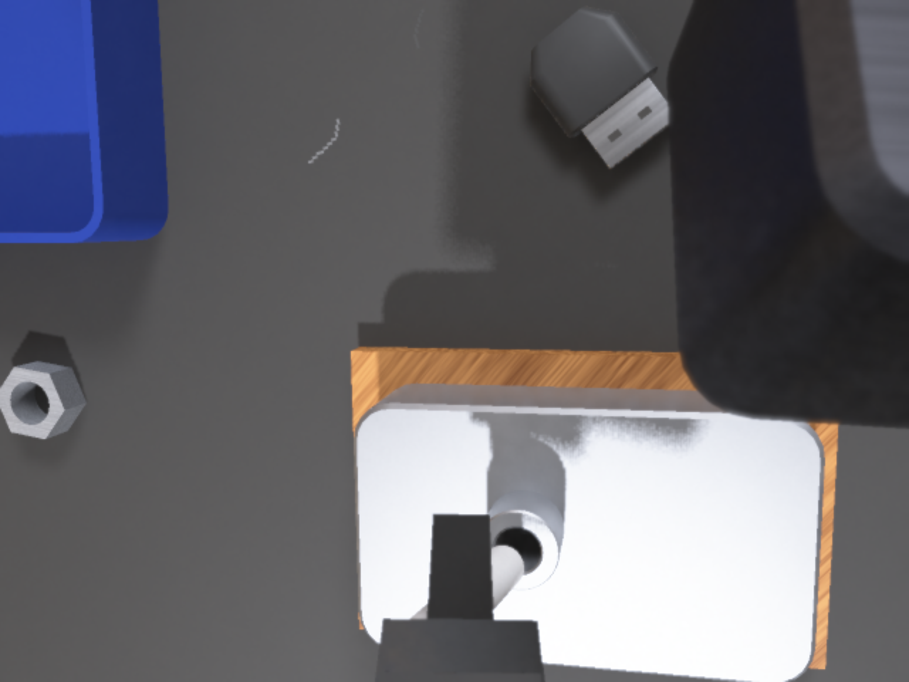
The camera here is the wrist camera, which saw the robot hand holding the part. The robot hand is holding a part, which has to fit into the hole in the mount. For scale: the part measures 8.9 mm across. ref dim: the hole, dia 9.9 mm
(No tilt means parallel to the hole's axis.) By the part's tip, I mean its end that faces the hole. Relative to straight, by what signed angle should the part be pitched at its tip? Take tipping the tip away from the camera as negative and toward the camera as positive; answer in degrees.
+6°

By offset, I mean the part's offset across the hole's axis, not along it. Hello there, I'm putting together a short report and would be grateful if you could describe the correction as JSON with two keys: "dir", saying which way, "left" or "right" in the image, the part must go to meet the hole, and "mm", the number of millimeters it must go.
{"dir": "right", "mm": 1.8}

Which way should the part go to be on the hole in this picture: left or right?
right

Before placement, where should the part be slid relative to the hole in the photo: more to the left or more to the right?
It should be slid more to the right.

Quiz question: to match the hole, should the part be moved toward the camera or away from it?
Toward it

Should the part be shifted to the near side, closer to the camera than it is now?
Yes

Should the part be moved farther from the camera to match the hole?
No

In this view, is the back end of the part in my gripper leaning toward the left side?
Yes

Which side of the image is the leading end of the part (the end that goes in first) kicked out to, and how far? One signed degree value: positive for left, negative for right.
-9°
